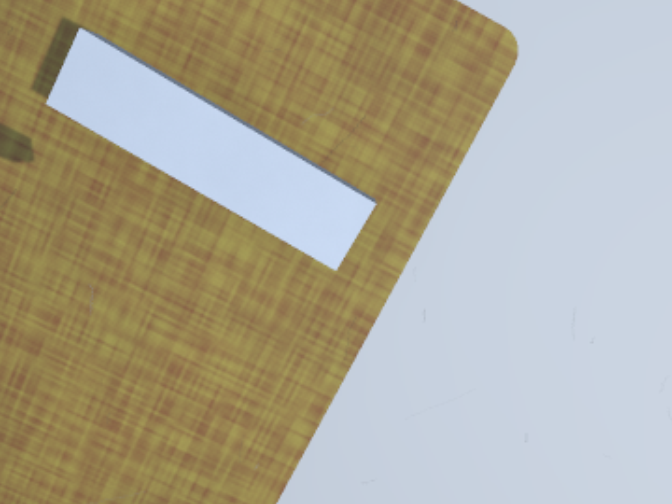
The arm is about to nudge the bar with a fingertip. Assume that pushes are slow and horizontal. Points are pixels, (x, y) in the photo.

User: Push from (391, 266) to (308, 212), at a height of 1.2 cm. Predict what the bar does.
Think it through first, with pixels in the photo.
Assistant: In the photo, it goes mostly left.
The center of mass is at (218, 153).
The push's line passes through the center of mass.
Pushing left, through the center of mass, slides it with almost no turn.
Answer: It slides along with almost no turn.
